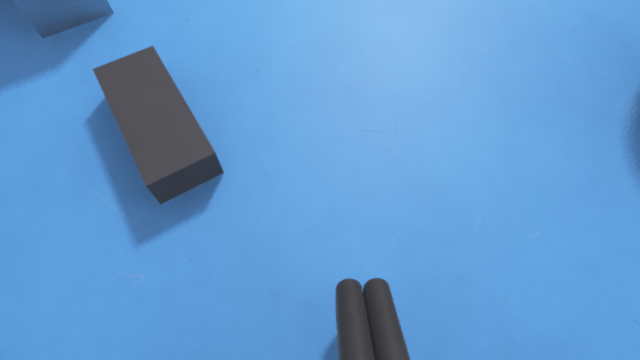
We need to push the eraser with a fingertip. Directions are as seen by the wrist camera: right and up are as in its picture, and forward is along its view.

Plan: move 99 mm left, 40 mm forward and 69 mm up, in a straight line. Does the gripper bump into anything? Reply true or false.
true

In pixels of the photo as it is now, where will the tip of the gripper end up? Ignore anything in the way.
[86, 79]

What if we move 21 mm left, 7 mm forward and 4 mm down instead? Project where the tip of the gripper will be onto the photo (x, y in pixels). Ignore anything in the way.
[286, 303]

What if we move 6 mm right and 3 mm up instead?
[381, 287]
